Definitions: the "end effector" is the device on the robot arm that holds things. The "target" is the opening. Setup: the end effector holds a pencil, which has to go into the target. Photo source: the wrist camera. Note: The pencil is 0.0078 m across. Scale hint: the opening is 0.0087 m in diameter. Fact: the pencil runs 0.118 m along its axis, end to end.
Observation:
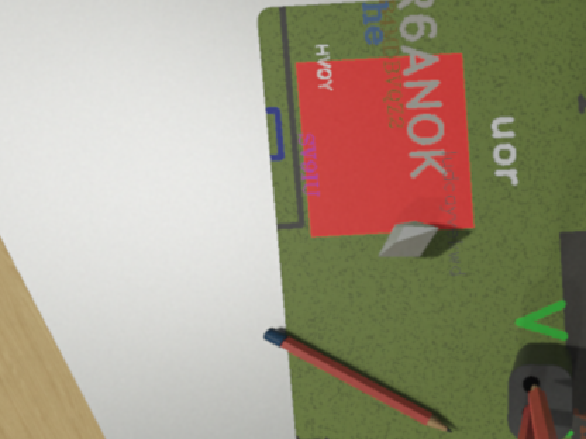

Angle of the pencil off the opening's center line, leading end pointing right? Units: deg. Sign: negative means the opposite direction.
-7
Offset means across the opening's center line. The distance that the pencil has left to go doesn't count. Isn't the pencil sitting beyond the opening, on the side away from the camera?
No
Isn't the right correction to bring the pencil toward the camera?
No
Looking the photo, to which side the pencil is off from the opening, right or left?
Right
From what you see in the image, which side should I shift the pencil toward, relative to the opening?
The left
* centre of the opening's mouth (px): (531, 384)
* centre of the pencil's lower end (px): (534, 384)
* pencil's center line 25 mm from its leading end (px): (538, 405)
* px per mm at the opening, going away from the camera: 2.0
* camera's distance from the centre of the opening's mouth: 24.4 cm
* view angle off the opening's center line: 19°
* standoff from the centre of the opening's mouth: 10.4 mm
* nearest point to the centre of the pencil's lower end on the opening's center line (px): (529, 392)
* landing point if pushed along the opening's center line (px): (535, 377)
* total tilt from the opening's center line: 7°
